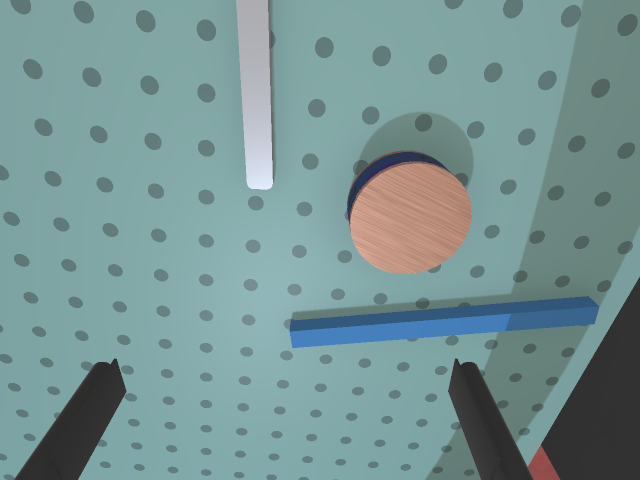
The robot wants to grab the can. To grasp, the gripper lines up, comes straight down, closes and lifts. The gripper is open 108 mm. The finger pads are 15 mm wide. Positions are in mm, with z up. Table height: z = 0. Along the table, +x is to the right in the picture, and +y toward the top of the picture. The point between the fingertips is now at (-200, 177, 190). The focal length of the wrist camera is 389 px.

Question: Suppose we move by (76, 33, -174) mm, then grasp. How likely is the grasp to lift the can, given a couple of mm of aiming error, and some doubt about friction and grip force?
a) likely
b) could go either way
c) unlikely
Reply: c

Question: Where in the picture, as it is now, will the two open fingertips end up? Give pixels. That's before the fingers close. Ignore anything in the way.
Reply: (335, 148) and (491, 148)

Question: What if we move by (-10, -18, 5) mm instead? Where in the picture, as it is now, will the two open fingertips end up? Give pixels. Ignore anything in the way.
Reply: (95, 427) and (417, 426)

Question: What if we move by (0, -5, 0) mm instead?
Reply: (125, 385) and (449, 385)

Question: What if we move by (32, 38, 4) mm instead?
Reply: (200, 283) and (591, 283)

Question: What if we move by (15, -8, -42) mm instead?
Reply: (203, 315) and (452, 315)
